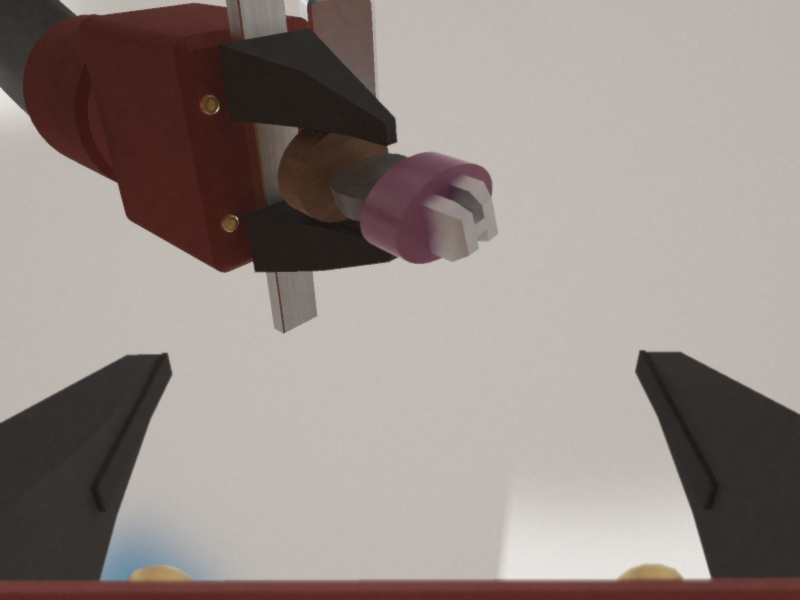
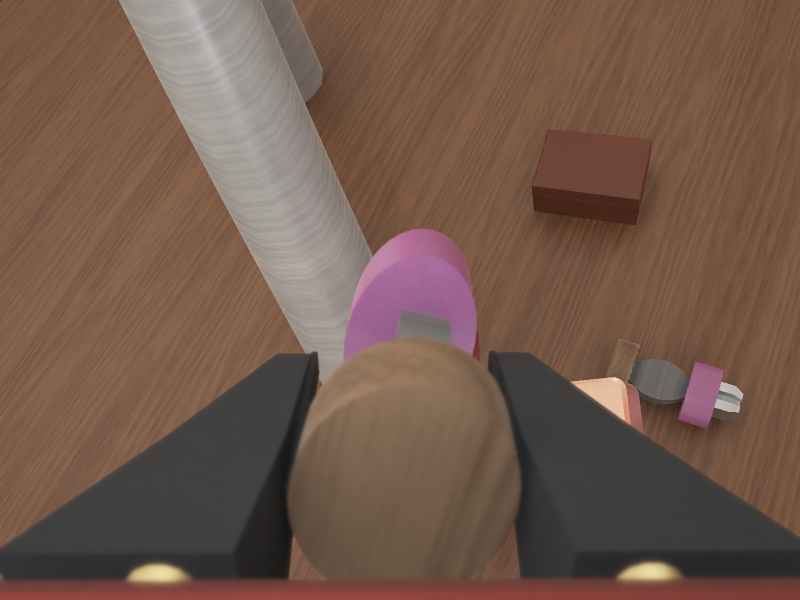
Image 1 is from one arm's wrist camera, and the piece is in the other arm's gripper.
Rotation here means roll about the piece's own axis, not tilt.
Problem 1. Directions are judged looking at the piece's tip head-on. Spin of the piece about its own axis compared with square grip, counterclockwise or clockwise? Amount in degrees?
14° counterclockwise
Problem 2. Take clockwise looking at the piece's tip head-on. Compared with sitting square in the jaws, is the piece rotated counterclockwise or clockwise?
counterclockwise
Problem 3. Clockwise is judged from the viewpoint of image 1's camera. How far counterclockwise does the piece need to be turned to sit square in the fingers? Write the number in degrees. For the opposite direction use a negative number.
-14
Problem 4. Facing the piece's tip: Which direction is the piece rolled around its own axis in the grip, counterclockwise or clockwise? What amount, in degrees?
14° counterclockwise
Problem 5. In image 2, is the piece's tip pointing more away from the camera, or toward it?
away
